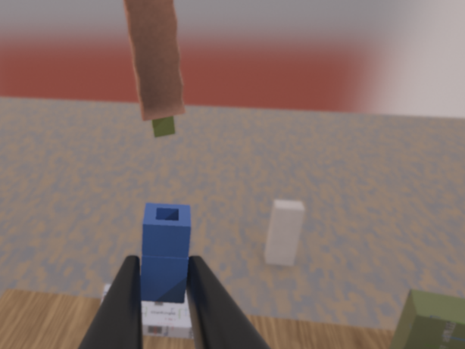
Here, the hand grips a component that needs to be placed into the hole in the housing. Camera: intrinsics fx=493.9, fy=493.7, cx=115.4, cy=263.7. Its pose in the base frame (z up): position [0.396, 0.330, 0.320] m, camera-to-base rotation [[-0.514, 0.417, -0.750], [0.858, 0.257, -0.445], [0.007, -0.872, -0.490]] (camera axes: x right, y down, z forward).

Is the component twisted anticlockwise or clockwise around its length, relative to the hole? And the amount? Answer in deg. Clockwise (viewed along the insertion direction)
8° anticlockwise

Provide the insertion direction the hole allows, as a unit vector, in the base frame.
[0.00, 0.00, -1.00]

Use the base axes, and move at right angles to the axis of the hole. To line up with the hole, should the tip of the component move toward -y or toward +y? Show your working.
Move to the right ≈ 2.3 mm, along [-0.42, 0.91, 0.00]
Move further from the camera ≈ 0.8 mm, along [-0.91, -0.42, 0.00]
y: 2.3 × 0.91 + 0.8 × -0.42 = 1.8 mm
=> +y

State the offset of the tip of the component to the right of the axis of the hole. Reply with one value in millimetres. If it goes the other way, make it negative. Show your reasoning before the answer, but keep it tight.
Tip at [163, 129], hole at [167, 214]
Gap along the axis ≈ 22.6 mm
Pushed straight in, it lands at [158, 214]
Its miss has a component of 8.5 px to the left
Scale that way ≈ 3.77 px/mm
Offset = 8.5 / 3.77 = 2.3 mm
=> -2.3

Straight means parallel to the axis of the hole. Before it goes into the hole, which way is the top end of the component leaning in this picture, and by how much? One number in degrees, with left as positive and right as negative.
9°

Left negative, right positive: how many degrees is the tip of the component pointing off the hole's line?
9°

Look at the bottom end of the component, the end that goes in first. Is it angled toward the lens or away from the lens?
away

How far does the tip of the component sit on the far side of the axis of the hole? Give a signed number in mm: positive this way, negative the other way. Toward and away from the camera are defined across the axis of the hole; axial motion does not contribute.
-0.8

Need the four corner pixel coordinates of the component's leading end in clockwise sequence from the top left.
[151, 124], [171, 121], [175, 134], [154, 138]

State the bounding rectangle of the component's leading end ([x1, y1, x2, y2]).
[151, 121, 175, 138]

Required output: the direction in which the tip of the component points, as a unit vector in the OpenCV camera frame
[0.18, 0.73, 0.66]

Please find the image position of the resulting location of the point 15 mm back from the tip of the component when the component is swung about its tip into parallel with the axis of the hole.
[166, 63]

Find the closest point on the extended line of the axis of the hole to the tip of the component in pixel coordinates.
[172, 129]
